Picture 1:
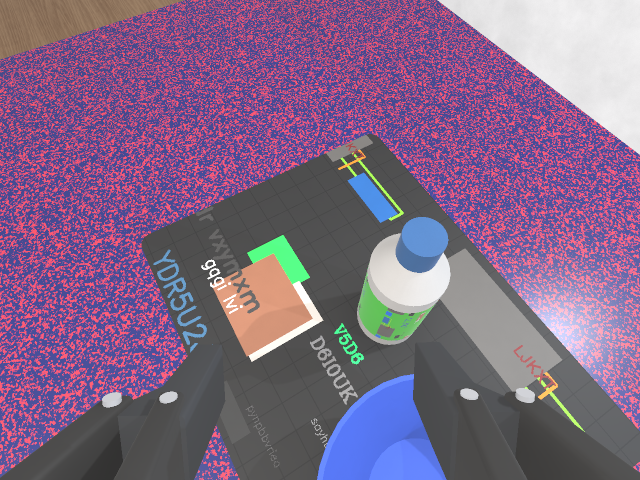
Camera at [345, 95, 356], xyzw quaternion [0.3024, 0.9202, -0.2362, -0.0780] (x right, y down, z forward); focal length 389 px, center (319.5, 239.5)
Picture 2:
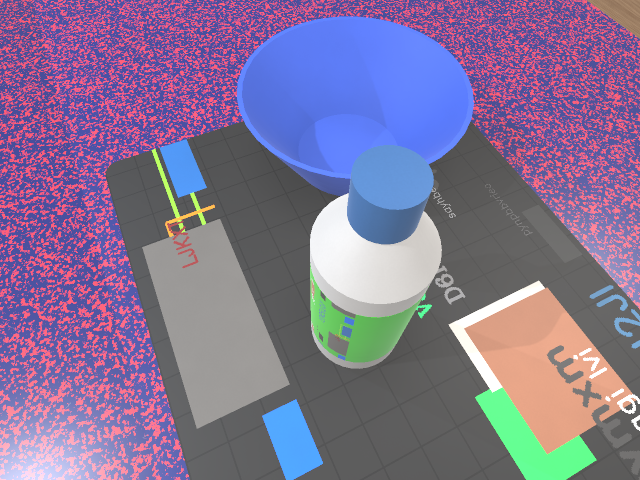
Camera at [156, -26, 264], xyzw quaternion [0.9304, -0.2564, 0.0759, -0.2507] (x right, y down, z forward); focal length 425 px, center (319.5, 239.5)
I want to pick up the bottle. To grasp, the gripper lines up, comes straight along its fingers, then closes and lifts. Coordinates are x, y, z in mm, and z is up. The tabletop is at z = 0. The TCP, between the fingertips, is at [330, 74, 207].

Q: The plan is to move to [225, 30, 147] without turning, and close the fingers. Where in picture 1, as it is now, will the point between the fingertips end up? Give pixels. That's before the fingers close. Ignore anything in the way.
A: [413, 227]

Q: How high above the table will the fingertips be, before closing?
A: 147 mm

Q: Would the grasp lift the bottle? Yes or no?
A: Yes

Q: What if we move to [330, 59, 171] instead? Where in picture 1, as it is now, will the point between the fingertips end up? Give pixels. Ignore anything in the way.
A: [300, 360]

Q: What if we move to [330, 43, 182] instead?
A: [278, 326]

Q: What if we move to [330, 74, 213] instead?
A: [318, 369]

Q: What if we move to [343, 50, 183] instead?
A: [262, 356]

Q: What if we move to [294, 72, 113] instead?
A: [366, 362]

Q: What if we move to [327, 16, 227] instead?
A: [236, 232]

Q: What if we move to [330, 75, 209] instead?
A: [320, 374]

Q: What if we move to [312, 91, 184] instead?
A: [378, 391]
